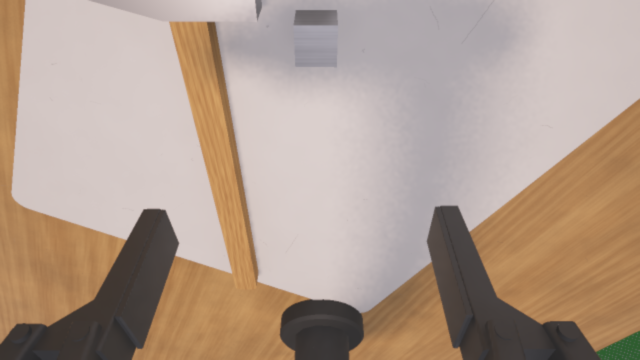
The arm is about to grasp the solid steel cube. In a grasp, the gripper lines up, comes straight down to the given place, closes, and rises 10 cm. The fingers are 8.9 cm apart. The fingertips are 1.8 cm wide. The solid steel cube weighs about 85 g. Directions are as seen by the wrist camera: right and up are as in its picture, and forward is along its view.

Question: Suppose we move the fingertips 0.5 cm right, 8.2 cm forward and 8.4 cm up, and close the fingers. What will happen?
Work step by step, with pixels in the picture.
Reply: Open fingertips: (237, 58) and (398, 55)
Their height above the table: 1.1 cm
Way in: clear.
The fingers overlap it by 1.1 cm from their tips.
Width at the pads: 2.1 cm
Once gripped, the pads press on it head-on.
Weight: about 85 g
Center of mass: (316, 38), 0.8 cm horizontally from the middle of where it's gripped
The pads can hold that.
Answer: It's held firmly, and lifts cleanly.

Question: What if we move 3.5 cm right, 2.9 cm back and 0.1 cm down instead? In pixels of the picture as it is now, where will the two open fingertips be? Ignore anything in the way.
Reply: (263, 241) and (592, 238)

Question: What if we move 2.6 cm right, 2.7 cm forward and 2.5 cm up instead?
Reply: (258, 158) and (474, 155)

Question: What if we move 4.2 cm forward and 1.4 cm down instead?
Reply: (207, 245) and (404, 243)

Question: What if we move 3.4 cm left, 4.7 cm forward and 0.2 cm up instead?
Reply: (137, 210) and (328, 208)

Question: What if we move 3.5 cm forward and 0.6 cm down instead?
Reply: (202, 231) and (407, 229)

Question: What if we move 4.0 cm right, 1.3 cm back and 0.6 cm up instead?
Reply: (284, 212) and (570, 209)

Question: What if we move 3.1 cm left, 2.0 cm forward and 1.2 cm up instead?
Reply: (113, 191) and (337, 188)
